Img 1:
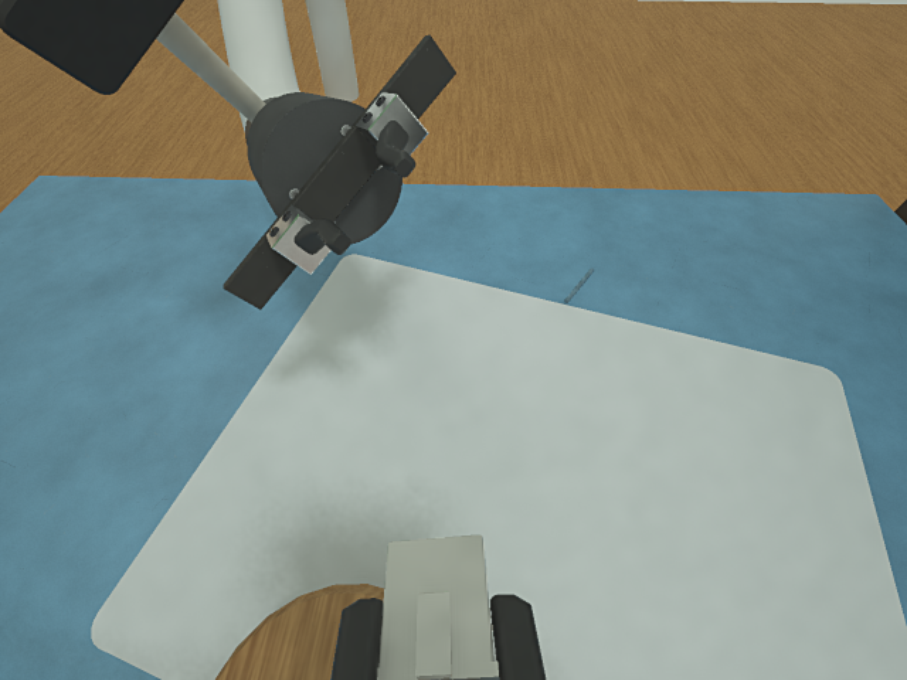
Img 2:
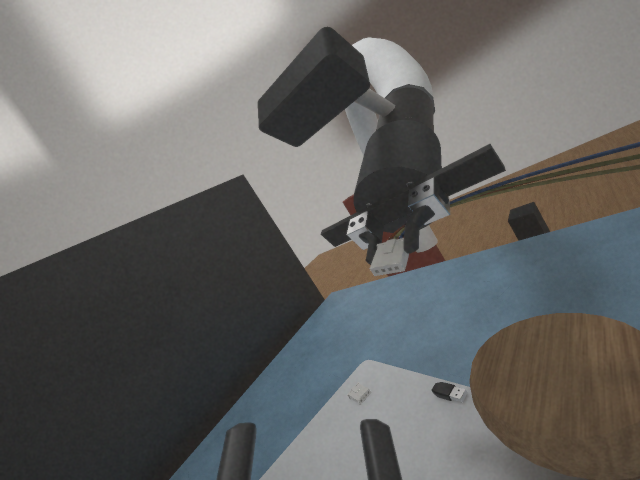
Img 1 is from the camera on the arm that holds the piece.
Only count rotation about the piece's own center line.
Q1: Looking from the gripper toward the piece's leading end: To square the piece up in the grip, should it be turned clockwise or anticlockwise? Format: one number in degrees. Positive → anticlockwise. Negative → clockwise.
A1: -8
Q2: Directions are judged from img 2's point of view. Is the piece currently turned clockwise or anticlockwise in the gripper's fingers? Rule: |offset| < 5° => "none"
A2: Clockwise
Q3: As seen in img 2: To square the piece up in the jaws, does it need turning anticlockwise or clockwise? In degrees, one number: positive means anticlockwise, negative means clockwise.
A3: +8
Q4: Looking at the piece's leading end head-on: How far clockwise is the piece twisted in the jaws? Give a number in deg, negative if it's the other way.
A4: +8
